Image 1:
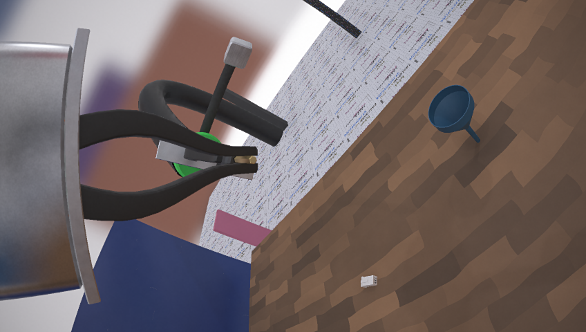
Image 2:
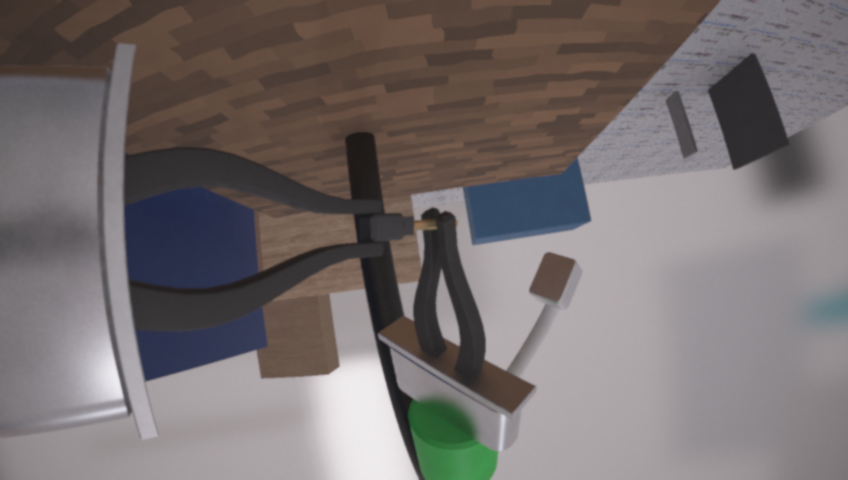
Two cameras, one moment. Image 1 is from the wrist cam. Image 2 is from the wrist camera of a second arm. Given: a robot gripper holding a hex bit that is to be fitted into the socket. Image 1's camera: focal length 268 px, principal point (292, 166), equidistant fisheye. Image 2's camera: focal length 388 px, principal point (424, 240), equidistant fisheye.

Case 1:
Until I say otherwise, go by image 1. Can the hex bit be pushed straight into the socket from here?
Yes. It's lined up and straight, so push it straight in.
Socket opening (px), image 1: (236, 159)
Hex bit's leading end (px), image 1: (237, 159)
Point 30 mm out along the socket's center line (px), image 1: (251, 160)
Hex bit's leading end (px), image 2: (411, 225)
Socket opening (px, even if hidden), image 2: (408, 225)
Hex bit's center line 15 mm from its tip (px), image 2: (434, 224)
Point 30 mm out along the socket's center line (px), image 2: (452, 223)
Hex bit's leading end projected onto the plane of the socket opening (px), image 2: (408, 225)
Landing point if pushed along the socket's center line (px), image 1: (236, 159)
